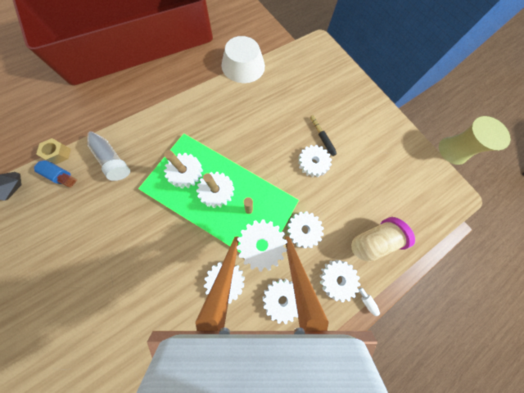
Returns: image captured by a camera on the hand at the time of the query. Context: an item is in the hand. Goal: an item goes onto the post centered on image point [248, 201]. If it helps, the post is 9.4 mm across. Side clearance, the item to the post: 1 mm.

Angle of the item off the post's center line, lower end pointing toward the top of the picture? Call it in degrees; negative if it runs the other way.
-4
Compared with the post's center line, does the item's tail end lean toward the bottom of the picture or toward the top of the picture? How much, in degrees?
Up, 4°
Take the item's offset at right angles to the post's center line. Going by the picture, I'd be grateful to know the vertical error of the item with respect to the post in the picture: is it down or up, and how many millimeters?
Down, 41.9 mm
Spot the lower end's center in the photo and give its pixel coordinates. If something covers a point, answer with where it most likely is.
(262, 245)
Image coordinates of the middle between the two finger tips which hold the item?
(262, 238)
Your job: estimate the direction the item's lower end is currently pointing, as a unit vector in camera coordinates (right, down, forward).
[0.00, 0.32, 0.95]
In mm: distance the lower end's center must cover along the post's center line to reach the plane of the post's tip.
Can't tell exactly from nearly end-on: about 0 to 18 mm. A side view would help.
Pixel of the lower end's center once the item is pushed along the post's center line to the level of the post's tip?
(261, 245)
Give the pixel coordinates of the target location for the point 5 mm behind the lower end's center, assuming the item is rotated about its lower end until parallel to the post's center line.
(262, 245)
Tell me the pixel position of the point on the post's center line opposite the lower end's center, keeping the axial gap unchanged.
(248, 201)
